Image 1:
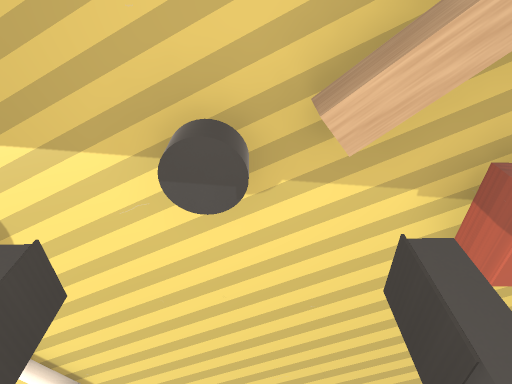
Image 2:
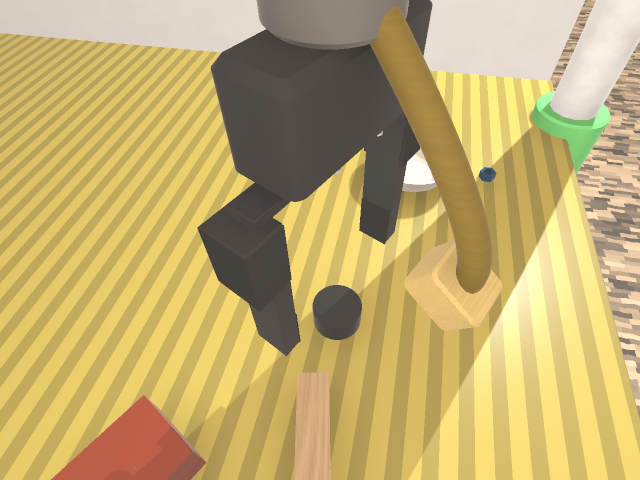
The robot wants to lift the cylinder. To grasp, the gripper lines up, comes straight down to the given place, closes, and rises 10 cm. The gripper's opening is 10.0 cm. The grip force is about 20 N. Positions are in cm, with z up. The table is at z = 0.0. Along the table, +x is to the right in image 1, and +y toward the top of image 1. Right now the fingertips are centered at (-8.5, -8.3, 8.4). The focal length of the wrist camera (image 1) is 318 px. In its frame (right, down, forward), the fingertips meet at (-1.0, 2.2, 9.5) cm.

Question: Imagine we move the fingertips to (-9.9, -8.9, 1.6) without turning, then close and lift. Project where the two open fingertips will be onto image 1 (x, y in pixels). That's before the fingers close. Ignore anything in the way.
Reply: (104, 174) and (310, 171)

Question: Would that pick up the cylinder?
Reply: Yes

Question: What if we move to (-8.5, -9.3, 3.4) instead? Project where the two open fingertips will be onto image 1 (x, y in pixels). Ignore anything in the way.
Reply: (120, 200) and (344, 197)

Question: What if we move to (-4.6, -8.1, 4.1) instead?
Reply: (205, 186) and (450, 182)

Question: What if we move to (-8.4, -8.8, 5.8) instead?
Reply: (98, 228) and (366, 224)

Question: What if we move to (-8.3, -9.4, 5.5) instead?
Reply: (107, 234) and (363, 230)

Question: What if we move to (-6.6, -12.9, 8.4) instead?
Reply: (148, 355) and (413, 350)

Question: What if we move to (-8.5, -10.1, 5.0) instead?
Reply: (111, 238) and (351, 234)
